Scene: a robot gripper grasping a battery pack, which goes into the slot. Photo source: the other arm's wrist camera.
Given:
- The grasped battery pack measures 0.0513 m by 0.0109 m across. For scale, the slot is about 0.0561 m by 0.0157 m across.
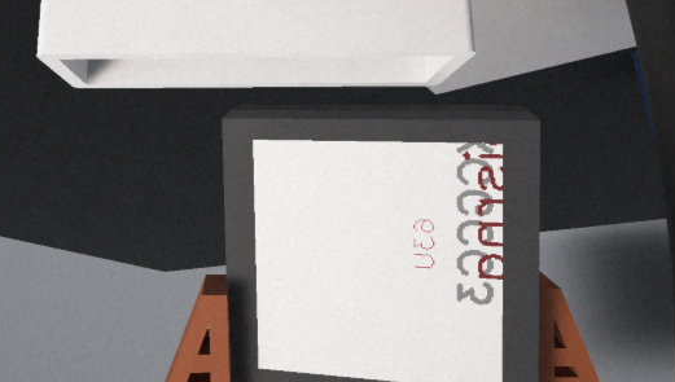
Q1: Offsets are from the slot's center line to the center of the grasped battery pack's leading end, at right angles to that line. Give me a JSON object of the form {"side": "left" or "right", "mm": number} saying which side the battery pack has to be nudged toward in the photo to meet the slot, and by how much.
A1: {"side": "left", "mm": 18.9}

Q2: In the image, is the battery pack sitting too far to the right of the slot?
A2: Yes

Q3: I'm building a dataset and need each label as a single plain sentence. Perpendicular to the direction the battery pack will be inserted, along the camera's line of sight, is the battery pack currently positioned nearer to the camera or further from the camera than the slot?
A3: It is positioned further from the camera.

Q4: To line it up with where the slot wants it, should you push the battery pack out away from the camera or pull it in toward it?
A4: Pull in

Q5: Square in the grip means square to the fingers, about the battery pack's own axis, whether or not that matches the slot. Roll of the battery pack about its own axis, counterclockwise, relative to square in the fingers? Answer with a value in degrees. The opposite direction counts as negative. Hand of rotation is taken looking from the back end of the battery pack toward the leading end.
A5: 12.4

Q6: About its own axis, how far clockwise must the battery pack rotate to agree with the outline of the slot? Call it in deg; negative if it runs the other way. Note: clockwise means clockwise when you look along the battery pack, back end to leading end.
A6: 12.4

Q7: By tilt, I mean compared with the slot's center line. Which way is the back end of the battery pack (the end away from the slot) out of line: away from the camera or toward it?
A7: Away from the camera

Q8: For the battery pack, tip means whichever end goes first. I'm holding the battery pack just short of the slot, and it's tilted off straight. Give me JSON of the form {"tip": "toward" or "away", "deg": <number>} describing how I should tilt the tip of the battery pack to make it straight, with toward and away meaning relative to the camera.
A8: {"tip": "away", "deg": 18.1}
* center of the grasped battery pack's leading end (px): [373, 107]
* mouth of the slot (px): [255, 71]
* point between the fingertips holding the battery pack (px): [375, 281]
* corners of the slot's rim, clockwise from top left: [58, 59], [454, 56], [425, 82], [86, 84]
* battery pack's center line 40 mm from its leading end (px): [375, 332]
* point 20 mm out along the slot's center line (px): [256, 204]
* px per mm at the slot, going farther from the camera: 1.7
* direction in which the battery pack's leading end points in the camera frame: [-0.02, -1.00, -0.07]
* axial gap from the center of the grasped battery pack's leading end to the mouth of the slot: 3.0 mm
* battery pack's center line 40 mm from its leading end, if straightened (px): [386, 356]
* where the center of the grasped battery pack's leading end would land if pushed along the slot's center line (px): [372, 90]
